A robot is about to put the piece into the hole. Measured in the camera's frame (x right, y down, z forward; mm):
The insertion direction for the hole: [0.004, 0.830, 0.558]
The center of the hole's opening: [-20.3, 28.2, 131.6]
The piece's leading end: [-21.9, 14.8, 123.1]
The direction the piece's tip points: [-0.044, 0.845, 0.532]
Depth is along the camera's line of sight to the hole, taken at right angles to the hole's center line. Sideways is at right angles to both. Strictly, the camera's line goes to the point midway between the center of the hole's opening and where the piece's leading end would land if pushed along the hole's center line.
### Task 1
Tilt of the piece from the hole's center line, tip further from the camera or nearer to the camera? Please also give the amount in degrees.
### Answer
nearer, 1 degree
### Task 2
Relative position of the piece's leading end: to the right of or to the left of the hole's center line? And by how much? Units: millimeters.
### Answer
left, 1.4 mm
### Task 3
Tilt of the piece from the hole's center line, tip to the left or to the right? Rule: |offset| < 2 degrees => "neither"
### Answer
left
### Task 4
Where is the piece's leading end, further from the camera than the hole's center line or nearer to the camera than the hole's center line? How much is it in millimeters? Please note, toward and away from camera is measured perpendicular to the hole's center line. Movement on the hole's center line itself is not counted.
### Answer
further, 0.8 mm
